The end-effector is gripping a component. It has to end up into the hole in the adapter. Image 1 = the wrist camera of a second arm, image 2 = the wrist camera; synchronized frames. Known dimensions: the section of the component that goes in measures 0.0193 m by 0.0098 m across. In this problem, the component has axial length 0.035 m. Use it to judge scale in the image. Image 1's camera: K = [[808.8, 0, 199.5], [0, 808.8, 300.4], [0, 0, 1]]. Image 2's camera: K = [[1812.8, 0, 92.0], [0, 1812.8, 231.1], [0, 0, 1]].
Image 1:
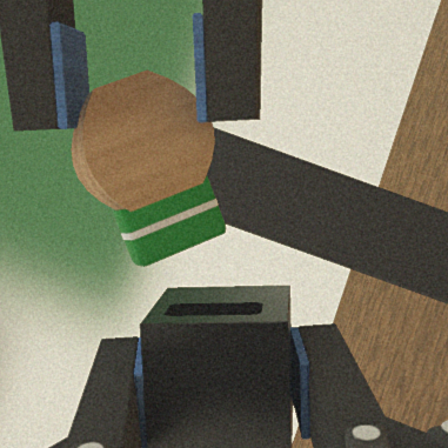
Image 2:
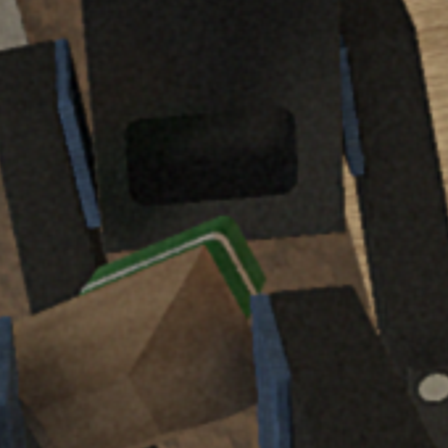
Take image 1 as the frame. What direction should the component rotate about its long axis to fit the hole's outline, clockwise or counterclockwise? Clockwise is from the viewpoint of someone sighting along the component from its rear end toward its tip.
Clockwise
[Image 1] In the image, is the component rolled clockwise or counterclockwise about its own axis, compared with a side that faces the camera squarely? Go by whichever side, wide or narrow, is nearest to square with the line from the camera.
Counterclockwise
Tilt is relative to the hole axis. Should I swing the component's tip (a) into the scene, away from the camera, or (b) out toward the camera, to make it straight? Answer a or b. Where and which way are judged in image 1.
a
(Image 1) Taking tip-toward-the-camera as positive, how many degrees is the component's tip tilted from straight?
1.6 degrees
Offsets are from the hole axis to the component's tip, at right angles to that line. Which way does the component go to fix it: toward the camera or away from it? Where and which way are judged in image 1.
Away from the camera, 7.9 mm.
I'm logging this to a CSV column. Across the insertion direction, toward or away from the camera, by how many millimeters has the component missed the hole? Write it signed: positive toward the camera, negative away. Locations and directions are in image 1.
7.9
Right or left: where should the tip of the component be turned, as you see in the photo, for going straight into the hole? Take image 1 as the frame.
left
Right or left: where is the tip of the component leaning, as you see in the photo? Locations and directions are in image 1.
right
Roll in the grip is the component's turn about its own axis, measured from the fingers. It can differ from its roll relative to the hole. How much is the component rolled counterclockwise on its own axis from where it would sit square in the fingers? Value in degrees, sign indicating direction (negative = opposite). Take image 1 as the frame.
25.4
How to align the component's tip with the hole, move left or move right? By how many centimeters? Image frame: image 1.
Right, 0.65 cm
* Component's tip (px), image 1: (180, 249)
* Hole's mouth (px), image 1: (214, 309)
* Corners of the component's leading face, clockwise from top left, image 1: (135, 265), (213, 232), (227, 232), (145, 266)
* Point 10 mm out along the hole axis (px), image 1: (212, 264)
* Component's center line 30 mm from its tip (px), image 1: (126, 108)
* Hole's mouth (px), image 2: (211, 157)
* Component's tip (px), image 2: (181, 274)
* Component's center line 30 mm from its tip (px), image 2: (111, 397)
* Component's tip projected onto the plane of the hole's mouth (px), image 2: (172, 226)
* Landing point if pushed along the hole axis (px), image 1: (184, 319)
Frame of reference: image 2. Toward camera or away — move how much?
7.9 mm toward the camera.
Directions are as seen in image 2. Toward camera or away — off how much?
7.9 mm away from the camera.
